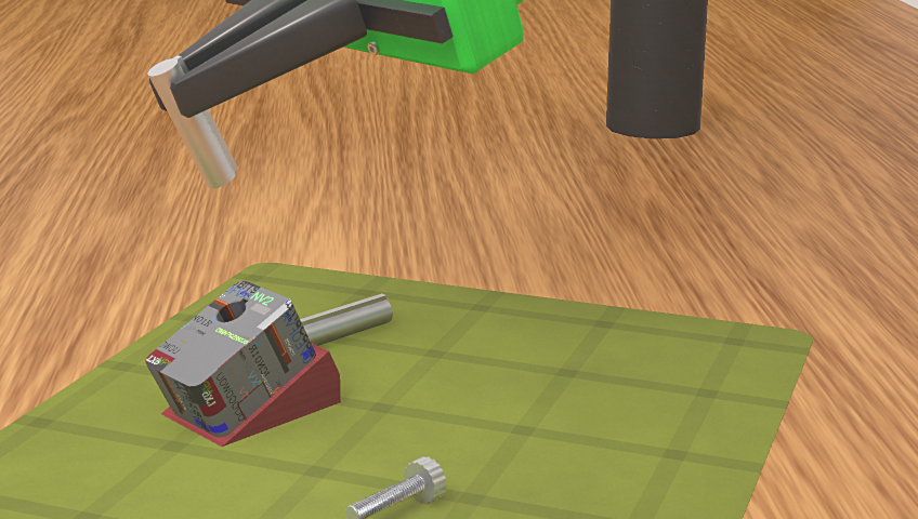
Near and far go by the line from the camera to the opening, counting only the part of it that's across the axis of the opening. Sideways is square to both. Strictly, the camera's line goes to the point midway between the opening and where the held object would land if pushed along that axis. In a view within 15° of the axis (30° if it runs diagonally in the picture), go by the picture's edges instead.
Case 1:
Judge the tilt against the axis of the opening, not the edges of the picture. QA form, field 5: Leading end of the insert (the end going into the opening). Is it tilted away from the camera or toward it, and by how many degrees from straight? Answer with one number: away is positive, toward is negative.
-4°
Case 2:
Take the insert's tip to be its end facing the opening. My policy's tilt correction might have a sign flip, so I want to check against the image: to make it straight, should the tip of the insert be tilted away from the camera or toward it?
The tip should be tilted away from the camera.
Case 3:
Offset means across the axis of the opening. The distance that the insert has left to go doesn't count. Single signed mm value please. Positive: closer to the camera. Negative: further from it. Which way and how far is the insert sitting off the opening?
-3.9
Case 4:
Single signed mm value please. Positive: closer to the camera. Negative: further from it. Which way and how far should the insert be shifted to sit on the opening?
3.9
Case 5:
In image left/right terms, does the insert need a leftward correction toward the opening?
Yes
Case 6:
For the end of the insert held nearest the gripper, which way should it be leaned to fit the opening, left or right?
right
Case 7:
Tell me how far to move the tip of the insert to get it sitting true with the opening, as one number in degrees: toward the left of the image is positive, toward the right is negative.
2°
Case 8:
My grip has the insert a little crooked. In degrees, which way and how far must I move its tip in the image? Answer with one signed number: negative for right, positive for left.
2°
